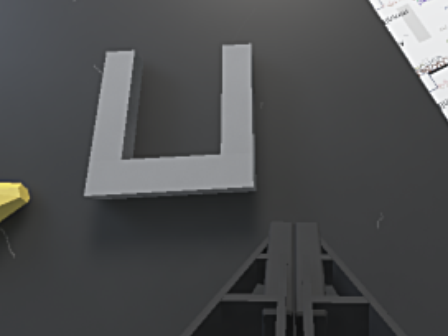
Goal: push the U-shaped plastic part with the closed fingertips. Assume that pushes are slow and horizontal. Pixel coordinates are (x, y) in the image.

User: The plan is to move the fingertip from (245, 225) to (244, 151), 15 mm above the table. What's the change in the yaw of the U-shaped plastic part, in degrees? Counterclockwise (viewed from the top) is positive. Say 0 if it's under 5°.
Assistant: 14
